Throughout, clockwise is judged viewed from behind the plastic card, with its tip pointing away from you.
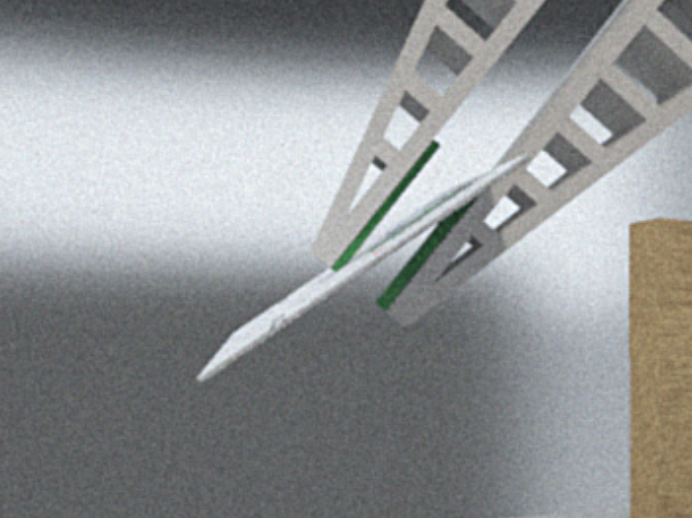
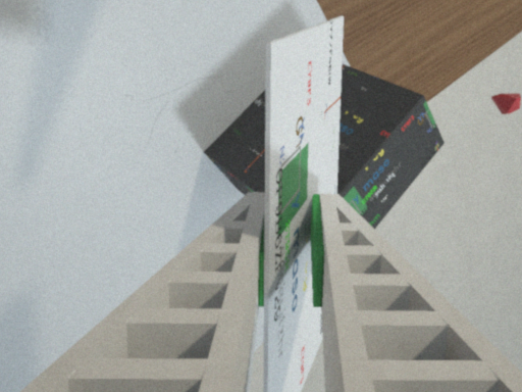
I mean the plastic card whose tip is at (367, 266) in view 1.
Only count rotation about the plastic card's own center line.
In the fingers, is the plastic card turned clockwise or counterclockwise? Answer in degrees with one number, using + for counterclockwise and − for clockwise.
17
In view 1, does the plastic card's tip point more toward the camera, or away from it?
toward
